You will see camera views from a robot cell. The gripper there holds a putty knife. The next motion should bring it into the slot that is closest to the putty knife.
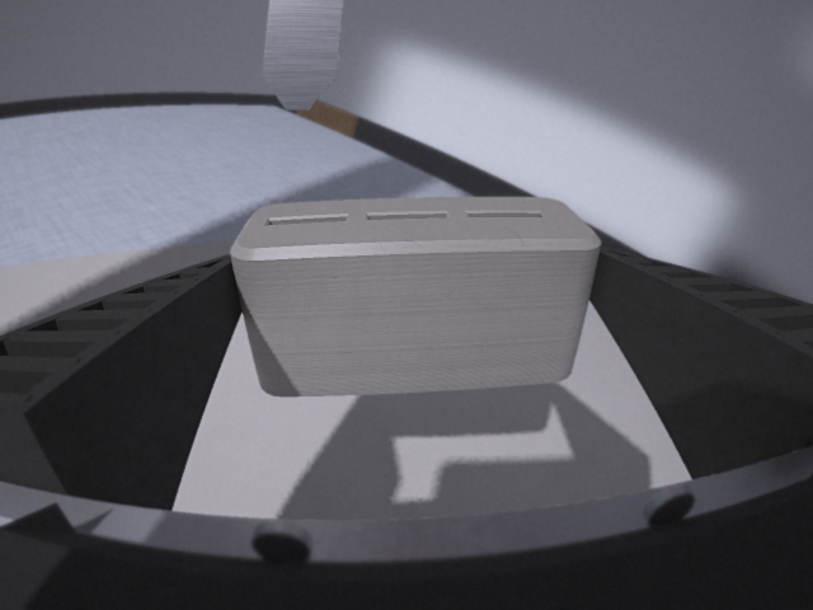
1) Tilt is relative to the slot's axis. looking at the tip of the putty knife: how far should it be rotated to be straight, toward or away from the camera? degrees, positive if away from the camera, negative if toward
+12.5°
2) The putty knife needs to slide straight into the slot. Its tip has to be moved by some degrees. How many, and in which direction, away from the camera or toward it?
12.5 degrees, away from the camera.
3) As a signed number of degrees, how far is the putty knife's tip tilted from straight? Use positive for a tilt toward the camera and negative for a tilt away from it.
+12.5°
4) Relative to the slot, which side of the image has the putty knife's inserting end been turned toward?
Left
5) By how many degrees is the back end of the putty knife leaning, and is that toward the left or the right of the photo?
7.5°, toward the right.
